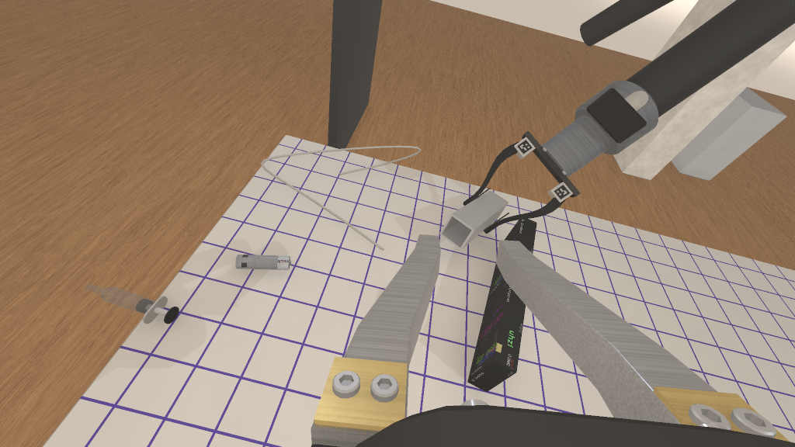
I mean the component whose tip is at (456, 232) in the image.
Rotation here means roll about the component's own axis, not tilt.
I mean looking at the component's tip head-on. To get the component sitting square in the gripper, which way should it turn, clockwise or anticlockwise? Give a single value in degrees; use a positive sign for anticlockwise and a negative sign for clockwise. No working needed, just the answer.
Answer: -19
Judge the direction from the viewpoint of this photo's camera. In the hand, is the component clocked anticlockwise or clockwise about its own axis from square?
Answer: Anticlockwise
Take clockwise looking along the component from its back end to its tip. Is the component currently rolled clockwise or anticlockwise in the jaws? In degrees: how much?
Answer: Clockwise, 19 deg
